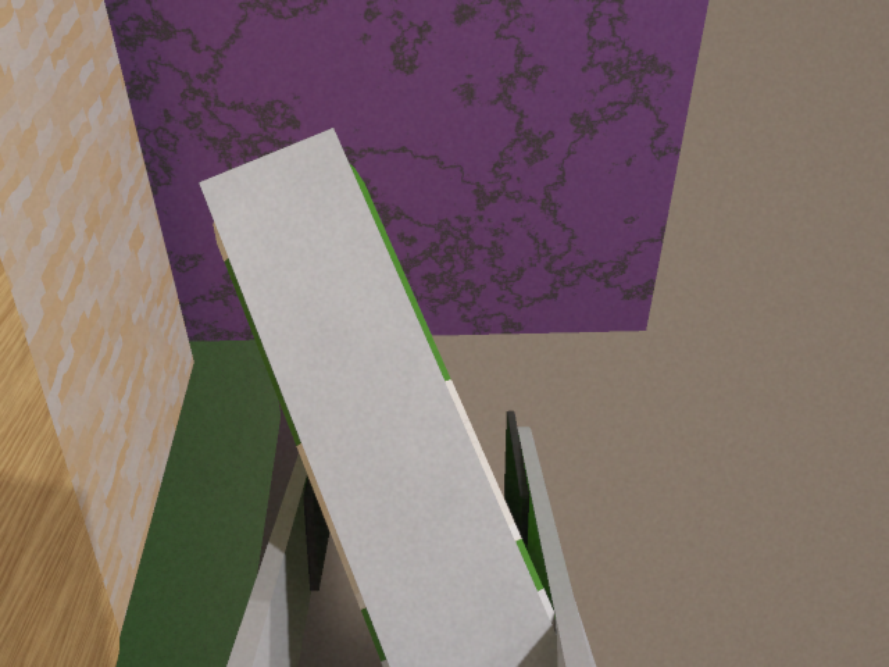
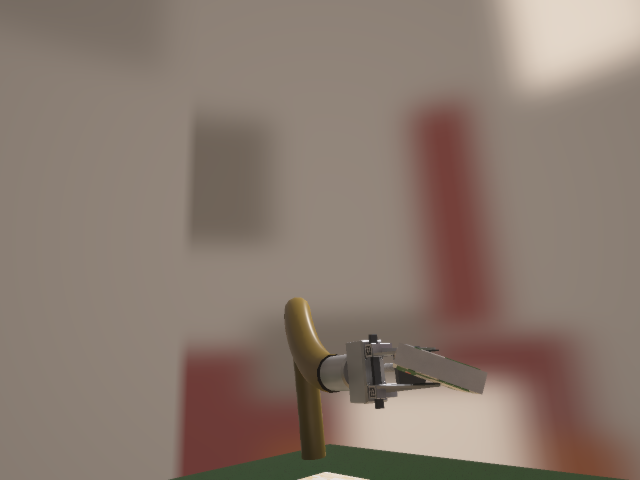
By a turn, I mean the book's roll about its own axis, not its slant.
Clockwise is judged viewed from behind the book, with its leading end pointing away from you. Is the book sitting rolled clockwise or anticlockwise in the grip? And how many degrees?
23° anticlockwise
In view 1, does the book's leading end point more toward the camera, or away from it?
away
